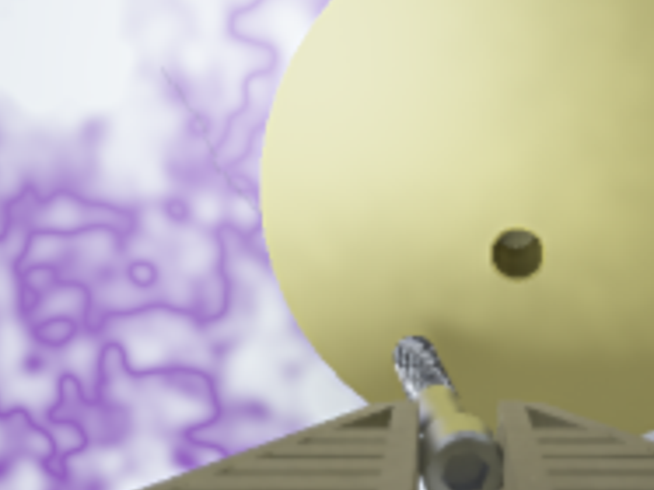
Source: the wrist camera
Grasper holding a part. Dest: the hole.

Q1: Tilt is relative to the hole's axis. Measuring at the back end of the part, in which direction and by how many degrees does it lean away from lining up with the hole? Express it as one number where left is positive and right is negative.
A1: -11°
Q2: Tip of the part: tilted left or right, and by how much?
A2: Left by 11°
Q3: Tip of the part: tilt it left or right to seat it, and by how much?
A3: Right by 11°
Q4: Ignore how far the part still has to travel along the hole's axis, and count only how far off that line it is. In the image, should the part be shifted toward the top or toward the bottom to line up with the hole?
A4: Toward the top
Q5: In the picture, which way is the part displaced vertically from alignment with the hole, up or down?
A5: Down
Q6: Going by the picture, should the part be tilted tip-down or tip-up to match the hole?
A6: tip-down
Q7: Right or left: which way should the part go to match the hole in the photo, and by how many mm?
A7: Right, 12.0 mm
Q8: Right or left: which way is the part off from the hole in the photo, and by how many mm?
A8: Left, 12.0 mm
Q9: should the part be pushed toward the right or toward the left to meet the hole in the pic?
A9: toward the right
